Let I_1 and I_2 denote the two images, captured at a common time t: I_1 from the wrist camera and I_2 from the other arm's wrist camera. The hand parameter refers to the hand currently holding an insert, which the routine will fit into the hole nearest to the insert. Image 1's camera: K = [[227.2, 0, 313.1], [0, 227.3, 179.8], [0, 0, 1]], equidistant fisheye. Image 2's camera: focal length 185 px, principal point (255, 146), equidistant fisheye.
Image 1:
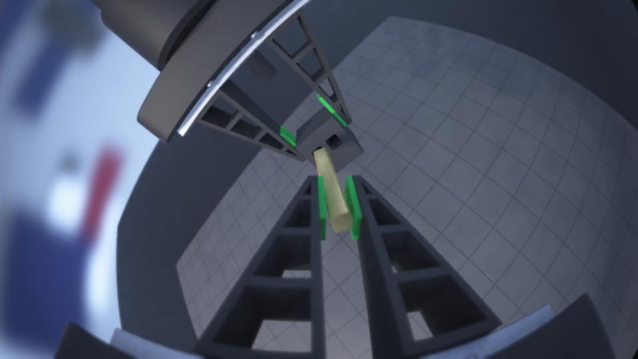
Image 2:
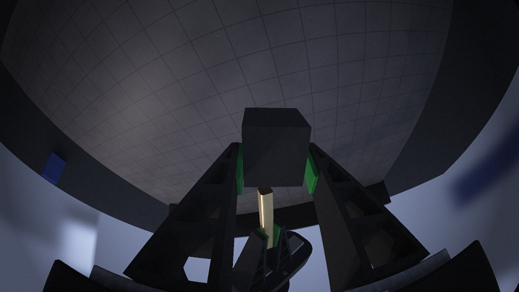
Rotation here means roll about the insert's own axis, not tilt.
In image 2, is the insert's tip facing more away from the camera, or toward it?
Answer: toward
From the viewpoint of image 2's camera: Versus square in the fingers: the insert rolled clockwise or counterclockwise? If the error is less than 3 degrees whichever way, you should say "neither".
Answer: clockwise
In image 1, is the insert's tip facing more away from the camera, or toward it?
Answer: away
